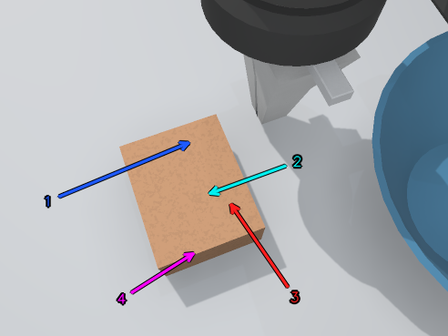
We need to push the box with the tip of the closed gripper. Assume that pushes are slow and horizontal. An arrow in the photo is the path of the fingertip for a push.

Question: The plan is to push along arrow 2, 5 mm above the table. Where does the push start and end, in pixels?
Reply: From [285, 166] to [210, 193]

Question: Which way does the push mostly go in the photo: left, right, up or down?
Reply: left

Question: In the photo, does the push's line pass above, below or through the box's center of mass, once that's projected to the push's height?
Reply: Through it

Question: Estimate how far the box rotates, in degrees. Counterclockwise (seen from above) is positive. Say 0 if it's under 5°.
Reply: 0
